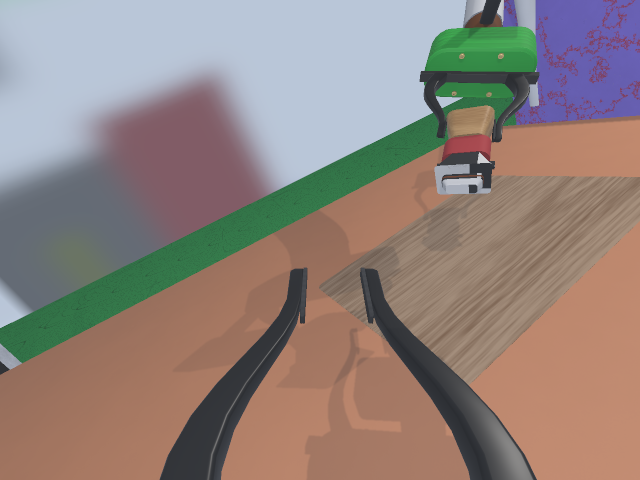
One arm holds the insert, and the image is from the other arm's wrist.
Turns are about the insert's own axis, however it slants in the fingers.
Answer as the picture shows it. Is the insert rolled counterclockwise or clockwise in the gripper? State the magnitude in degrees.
13° counterclockwise
